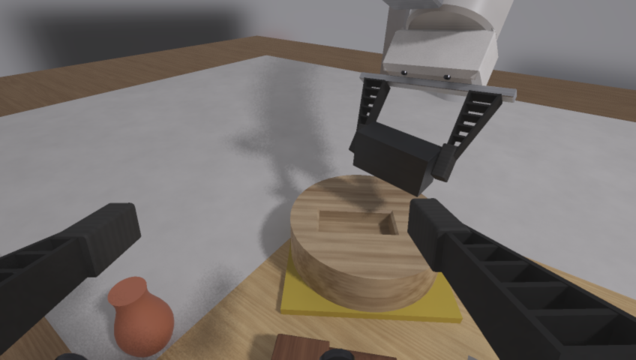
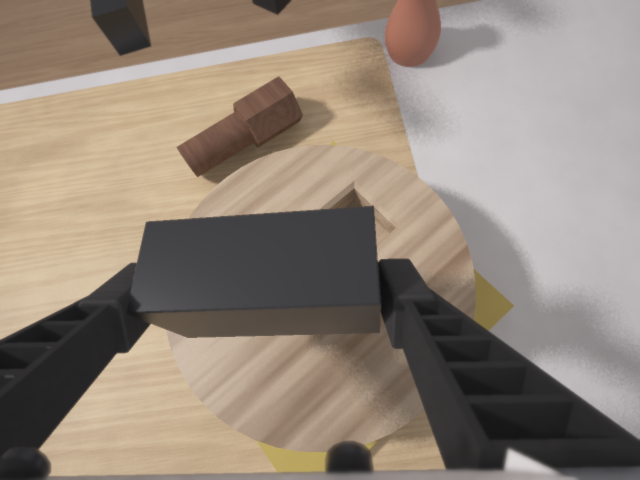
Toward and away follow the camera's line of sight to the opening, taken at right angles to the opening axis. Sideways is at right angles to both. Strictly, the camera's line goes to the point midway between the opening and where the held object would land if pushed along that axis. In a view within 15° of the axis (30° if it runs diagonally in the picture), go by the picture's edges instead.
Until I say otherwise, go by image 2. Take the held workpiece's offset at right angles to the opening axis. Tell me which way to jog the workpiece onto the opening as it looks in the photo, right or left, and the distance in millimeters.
Right, 20.5 millimeters
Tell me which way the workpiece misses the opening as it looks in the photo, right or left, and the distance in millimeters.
Left, 20.5 millimeters
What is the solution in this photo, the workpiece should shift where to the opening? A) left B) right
B
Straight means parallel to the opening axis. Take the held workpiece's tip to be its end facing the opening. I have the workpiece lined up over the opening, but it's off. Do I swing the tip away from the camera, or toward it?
Away from the camera.
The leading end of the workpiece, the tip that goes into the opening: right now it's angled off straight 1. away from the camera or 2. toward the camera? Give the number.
2
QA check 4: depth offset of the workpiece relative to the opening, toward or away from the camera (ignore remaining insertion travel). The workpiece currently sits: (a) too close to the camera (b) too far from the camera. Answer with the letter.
a
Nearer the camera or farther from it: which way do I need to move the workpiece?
Farther from it.
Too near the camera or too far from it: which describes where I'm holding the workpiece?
Too near the camera.
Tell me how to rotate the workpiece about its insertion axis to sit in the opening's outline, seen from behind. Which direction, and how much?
Counterclockwise, 40 degrees
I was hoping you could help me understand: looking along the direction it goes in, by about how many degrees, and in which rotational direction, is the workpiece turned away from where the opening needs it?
40° clockwise
